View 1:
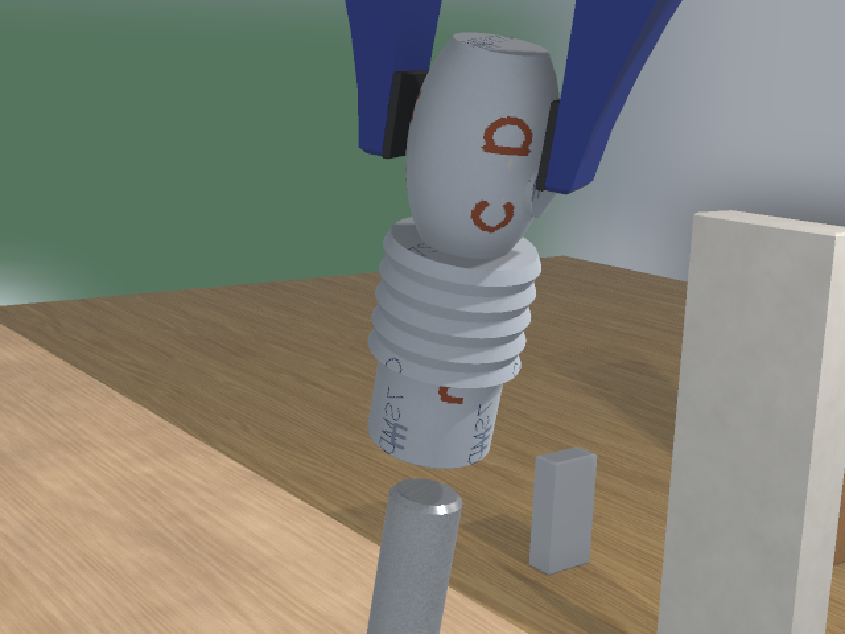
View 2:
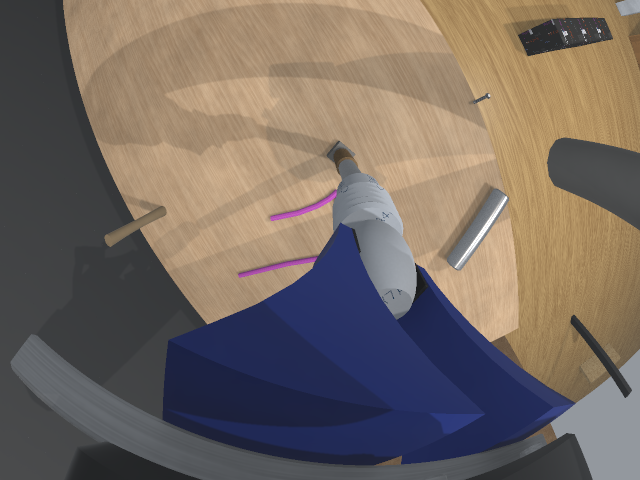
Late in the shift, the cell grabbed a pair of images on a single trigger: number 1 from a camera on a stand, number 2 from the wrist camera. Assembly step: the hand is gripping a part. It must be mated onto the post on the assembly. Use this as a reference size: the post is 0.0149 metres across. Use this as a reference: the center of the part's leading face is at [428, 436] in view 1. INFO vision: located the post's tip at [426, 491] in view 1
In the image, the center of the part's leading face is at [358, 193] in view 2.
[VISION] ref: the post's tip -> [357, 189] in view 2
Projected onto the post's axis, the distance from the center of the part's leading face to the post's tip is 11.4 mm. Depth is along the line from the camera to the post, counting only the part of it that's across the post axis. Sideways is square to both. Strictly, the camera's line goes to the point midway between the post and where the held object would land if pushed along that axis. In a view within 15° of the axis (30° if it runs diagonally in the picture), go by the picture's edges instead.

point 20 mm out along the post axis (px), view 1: [442, 398]
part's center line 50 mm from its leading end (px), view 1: [472, 197]
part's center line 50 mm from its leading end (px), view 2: [372, 249]
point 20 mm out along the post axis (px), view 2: [363, 200]
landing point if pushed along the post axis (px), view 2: [356, 187]
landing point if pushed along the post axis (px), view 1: [420, 488]
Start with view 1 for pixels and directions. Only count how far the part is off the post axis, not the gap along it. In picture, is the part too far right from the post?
No
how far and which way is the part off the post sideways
1.4 mm left
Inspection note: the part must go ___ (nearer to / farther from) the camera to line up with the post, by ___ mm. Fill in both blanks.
Nearer to, 1.0 mm
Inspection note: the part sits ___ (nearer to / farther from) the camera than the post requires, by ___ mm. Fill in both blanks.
Farther from, 1.0 mm
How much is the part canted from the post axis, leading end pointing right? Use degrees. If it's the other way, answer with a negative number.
-1
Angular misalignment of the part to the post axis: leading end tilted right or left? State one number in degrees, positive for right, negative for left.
-1
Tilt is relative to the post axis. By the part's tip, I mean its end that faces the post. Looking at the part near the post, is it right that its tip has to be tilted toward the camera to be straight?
Yes
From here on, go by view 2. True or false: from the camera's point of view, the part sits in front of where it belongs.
True
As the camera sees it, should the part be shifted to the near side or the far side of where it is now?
the far side
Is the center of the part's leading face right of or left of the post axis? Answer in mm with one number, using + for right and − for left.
-0.5
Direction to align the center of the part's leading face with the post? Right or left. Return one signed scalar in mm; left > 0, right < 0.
-0.5
